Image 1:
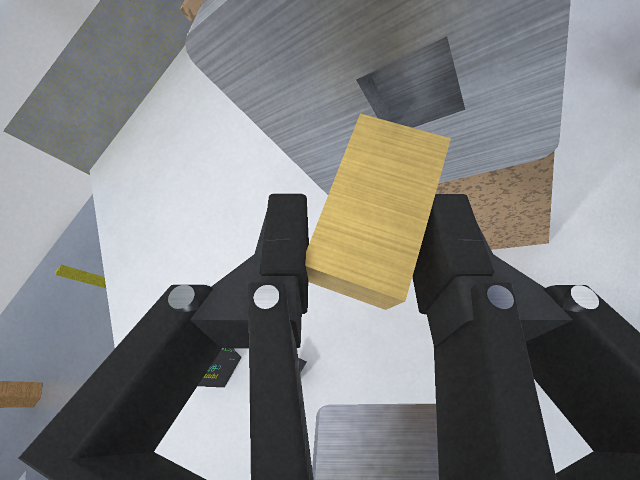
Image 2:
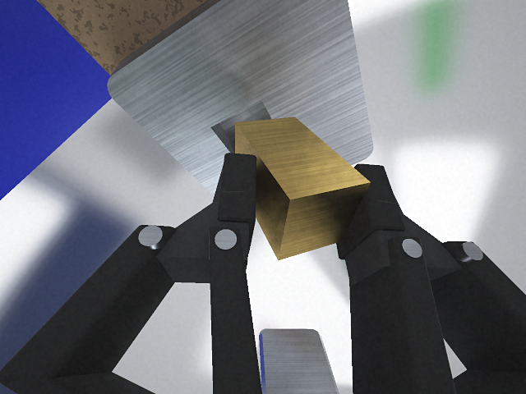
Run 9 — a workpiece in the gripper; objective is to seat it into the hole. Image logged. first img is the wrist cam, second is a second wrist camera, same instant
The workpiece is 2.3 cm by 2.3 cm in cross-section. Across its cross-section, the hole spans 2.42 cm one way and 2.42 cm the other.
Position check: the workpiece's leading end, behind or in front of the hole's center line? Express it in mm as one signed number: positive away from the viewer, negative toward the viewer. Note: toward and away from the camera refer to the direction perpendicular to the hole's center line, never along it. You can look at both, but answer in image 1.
+4.6

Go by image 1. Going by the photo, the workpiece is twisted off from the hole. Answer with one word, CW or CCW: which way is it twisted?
CW

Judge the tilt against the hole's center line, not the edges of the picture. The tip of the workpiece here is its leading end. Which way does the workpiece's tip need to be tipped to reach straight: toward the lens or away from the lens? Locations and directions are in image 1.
Away from the lens, by 4°.

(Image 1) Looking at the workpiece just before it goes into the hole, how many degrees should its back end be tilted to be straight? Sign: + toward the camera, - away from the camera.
+4°

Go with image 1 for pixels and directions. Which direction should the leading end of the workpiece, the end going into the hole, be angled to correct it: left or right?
left

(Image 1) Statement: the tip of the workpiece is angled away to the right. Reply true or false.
true
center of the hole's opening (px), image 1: [412, 95]
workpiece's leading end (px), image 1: [395, 152]
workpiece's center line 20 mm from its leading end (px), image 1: [374, 214]
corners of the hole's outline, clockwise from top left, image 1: [355, 79], [447, 36], [465, 109], [387, 136]
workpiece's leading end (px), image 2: [263, 148]
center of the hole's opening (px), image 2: [249, 135]
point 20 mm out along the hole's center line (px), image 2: [253, 165]
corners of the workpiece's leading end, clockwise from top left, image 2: [235, 122], [295, 116], [286, 168], [234, 177]
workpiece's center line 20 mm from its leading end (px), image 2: [286, 178]
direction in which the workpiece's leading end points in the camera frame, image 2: [-0.37, -0.62, 0.69]
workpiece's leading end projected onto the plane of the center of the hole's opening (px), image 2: [258, 124]
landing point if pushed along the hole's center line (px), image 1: [395, 110]

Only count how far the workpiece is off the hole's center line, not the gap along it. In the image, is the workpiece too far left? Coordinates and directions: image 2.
No

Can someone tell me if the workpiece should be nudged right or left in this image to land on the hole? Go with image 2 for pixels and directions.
It should be nudged left.
